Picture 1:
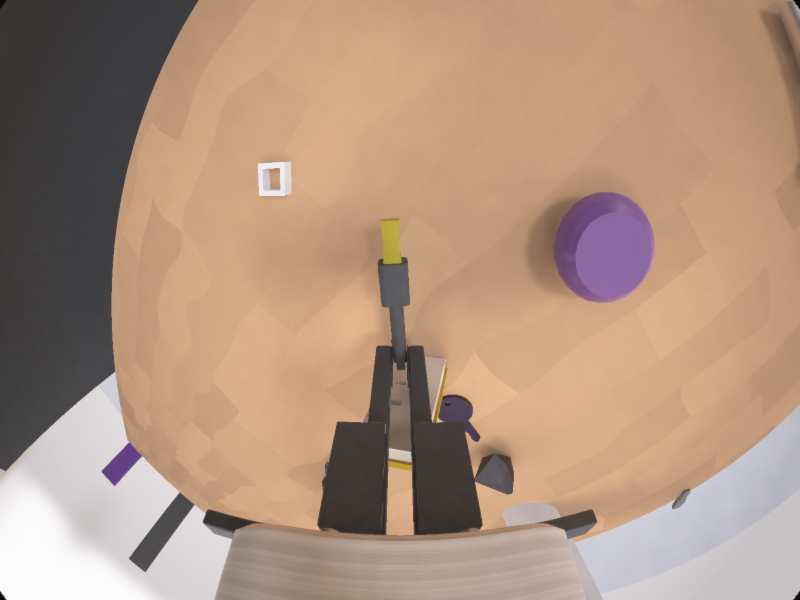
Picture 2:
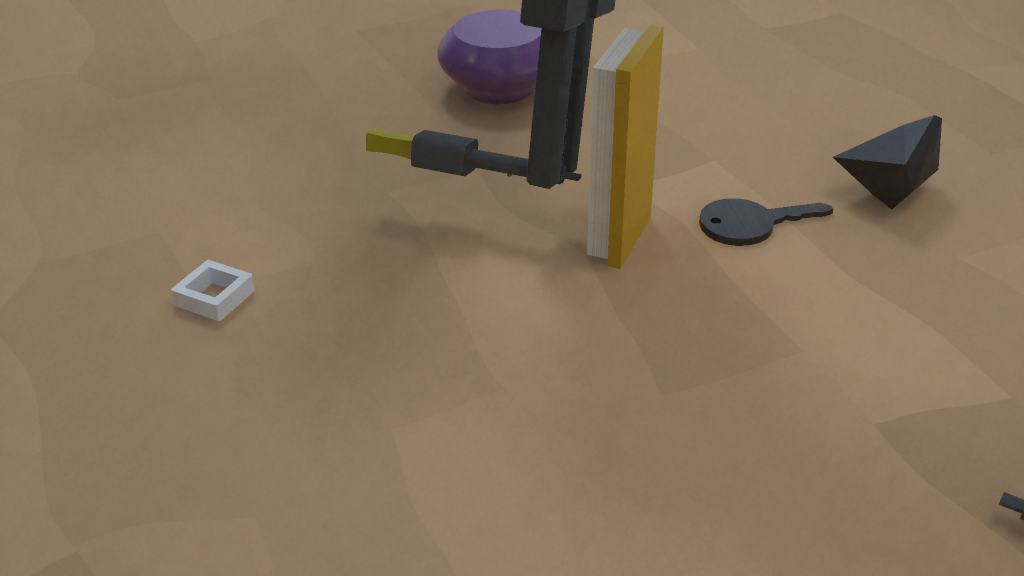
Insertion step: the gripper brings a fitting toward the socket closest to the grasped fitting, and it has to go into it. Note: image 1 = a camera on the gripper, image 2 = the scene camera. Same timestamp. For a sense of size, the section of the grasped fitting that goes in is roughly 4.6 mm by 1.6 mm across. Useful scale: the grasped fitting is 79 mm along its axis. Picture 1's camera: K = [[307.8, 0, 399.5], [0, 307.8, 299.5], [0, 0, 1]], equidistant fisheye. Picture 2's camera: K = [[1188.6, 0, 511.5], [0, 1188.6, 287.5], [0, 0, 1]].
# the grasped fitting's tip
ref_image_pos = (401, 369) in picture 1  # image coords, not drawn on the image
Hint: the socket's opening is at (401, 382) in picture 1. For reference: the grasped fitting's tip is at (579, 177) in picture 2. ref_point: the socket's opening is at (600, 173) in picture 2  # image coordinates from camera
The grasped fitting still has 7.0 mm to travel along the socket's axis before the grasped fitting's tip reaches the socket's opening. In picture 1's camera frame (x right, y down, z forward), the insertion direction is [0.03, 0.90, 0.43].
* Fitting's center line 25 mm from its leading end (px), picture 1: (398, 329)
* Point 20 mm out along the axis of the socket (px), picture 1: (400, 353)
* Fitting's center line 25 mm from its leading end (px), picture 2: (511, 165)
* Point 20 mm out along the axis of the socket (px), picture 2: (545, 161)
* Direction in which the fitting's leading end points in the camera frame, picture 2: [0.94, 0.20, -0.29]
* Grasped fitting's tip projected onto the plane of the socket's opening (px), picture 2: (599, 181)
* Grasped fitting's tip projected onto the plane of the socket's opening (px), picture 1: (401, 379)

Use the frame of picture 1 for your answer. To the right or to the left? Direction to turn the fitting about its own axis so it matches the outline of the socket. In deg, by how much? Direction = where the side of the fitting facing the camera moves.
Unclear from this view: somewhere between 31.0° left and 3.0° left. A closer look or another angle would help.

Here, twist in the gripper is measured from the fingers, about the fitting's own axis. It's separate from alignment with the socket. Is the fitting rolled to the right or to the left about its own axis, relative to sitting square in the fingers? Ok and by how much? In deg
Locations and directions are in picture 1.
Can't tell exactly from this view: somewhere between 6.0° left and 22.0° right. I'd look again from closer, or from another side.

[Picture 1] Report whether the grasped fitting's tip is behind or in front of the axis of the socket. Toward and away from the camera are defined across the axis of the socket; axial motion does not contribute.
Behind

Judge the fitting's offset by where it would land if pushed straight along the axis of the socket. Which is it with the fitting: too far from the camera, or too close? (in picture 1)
Too far from the camera, 3.1 mm.

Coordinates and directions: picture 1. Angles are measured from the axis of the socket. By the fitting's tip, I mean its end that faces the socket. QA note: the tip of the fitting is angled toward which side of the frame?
Right

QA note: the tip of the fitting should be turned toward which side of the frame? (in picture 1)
Left

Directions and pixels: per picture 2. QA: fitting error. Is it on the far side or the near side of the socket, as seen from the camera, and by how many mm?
Far side, 1.0 mm

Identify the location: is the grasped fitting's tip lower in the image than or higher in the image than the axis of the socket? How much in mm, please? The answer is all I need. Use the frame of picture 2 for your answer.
2.9 mm lower

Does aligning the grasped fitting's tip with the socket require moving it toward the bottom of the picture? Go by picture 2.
No
